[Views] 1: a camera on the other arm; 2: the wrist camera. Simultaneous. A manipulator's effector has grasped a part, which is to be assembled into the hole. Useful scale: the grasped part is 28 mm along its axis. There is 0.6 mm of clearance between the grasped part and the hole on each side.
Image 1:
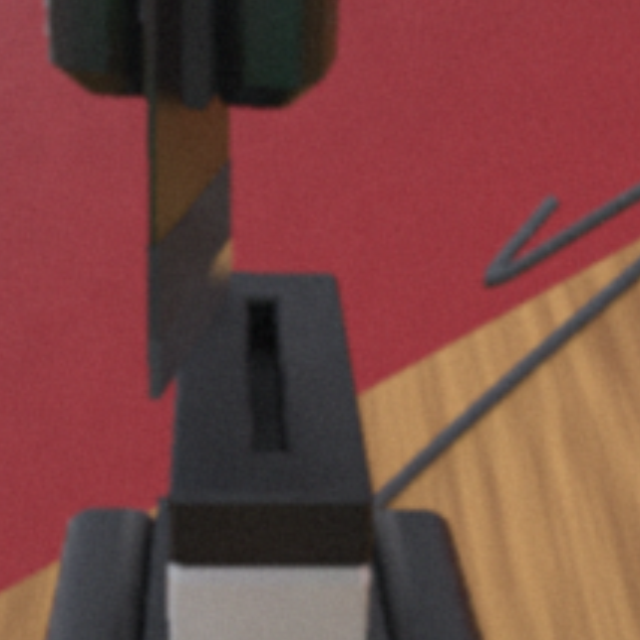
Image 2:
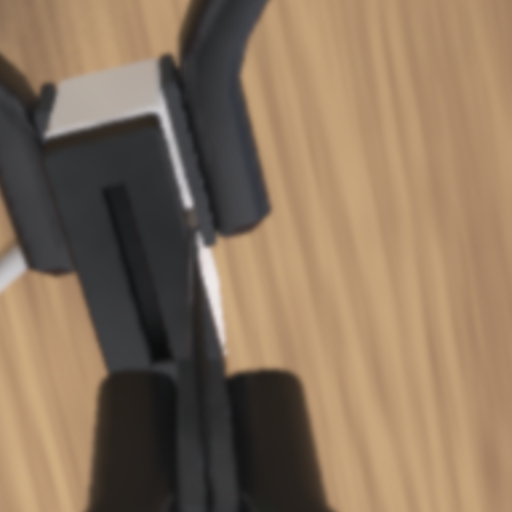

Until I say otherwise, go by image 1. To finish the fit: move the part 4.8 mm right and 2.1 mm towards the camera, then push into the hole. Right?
No. Swing the part's rear end 4 degrees towards the camera, pivoting on its tip. Twist it 14 degrees counterclockwise, as seen from its rear end. Then make that move, and push it straight in.
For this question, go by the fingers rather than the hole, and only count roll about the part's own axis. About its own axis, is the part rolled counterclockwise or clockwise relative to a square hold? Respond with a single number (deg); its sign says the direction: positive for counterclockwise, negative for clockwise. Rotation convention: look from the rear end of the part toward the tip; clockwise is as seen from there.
0
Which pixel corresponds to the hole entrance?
(265, 366)
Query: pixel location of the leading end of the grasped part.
(193, 338)
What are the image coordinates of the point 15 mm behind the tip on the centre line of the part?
(193, 122)
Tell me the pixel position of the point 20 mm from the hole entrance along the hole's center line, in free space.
(271, 74)
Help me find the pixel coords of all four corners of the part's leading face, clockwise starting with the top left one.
(220, 287), (230, 289), (160, 400), (147, 399)
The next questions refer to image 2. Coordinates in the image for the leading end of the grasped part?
(191, 290)
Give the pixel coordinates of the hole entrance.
(138, 278)
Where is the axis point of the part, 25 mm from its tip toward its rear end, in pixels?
(203, 458)
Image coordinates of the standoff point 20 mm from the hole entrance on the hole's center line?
(134, 388)
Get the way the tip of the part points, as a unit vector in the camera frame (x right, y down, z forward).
[-0.02, -0.46, 0.89]
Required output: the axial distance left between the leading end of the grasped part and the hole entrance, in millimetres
0.8 mm
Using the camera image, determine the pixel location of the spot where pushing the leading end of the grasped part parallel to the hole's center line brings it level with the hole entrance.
(190, 286)
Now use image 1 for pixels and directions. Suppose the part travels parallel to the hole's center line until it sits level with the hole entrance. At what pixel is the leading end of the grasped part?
(193, 349)
